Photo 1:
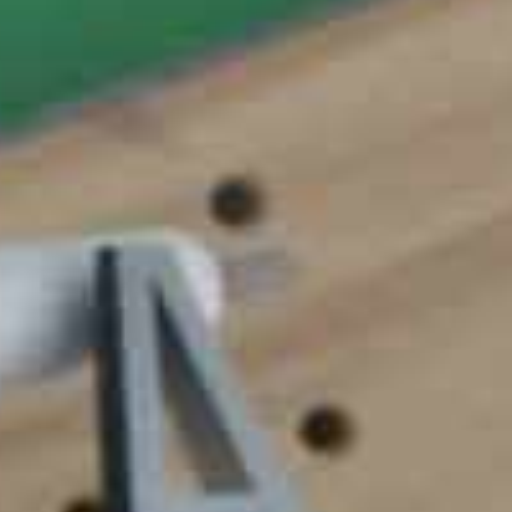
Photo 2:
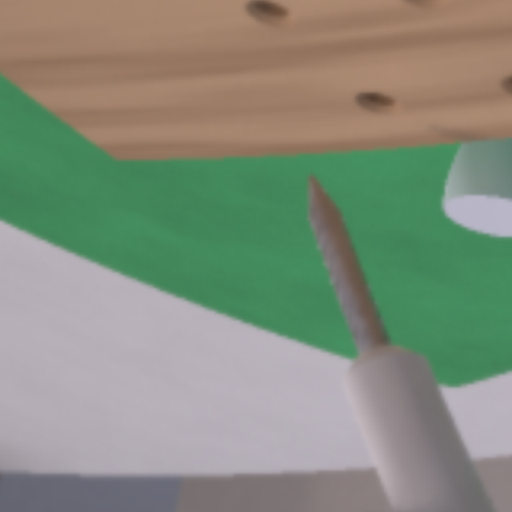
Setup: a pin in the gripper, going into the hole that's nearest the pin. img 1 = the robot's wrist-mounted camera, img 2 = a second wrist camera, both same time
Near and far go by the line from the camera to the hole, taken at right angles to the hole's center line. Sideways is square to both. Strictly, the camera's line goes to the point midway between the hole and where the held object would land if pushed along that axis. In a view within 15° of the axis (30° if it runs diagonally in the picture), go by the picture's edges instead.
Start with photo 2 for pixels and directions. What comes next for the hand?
Tilt the pin's back end 27° left and 12° farther from the camera, pivoting on its leading end. Move the pin 5.6 mm right and 2.7 mm farther from the camera. Then push it straight in.
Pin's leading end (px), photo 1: [304, 267]
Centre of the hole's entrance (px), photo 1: [233, 203]
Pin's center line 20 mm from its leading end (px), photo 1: [192, 287]
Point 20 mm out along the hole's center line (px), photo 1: [258, 213]
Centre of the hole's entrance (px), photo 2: [378, 103]
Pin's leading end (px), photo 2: [311, 175]
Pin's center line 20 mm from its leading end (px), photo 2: [367, 329]
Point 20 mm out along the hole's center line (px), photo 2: [346, 255]
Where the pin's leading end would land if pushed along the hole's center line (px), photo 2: [333, 81]
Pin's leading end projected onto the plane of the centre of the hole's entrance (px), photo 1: [285, 258]

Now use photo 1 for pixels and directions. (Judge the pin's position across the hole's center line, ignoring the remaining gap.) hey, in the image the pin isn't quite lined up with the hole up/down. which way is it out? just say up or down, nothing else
down
